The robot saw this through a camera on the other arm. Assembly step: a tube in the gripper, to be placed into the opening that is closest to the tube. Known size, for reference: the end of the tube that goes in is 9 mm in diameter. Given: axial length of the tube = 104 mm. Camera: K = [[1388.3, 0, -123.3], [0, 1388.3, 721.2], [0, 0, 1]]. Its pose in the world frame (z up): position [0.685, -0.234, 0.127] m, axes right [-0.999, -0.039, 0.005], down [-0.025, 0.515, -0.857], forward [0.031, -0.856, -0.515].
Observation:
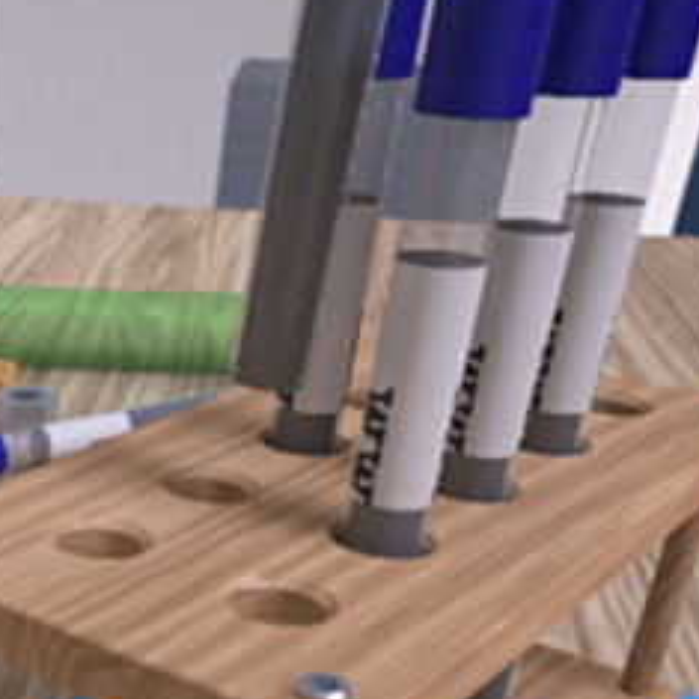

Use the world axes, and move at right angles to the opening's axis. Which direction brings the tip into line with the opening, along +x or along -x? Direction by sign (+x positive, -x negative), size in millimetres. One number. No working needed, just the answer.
+4.2
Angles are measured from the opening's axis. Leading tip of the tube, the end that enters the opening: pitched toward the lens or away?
Toward the lens
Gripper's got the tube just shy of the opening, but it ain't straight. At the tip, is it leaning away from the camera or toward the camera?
Toward
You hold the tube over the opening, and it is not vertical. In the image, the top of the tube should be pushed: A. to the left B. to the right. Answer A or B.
A
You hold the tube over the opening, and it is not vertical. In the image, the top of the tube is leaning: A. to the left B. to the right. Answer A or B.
B
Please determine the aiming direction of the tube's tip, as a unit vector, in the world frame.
[0.05, 0.03, -1.00]
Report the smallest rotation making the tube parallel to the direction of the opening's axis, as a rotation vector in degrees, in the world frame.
[-2, 3, 0]
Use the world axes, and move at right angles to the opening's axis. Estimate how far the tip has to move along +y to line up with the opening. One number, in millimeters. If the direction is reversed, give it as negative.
-3.5
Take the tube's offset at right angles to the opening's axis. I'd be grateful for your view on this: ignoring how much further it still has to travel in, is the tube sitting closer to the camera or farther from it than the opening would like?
closer
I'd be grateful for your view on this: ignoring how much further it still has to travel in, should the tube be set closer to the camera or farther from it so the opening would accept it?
farther
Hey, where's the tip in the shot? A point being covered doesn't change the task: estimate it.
(266, 382)
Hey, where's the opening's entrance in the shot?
(209, 485)
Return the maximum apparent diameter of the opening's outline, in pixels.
84 px
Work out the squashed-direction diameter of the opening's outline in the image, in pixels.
29 px
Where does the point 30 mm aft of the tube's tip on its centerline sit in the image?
(323, 101)
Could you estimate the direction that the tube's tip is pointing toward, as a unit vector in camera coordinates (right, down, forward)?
[-0.06, 0.87, 0.49]
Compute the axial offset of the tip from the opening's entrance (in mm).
14.1 mm
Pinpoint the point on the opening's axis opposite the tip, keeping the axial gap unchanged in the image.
(225, 372)
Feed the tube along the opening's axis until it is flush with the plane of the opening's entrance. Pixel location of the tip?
(249, 496)
